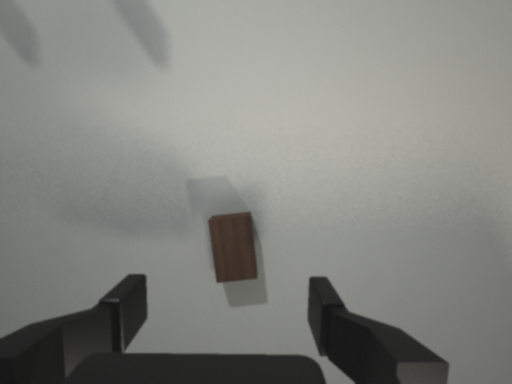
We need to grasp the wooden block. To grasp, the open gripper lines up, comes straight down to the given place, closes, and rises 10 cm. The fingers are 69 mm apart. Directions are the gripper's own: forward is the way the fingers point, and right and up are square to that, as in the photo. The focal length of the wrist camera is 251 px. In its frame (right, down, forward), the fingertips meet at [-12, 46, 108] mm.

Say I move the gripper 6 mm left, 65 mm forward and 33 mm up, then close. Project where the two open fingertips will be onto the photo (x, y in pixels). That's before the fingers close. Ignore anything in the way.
[178, 198] and [280, 200]

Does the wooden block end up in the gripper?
No.
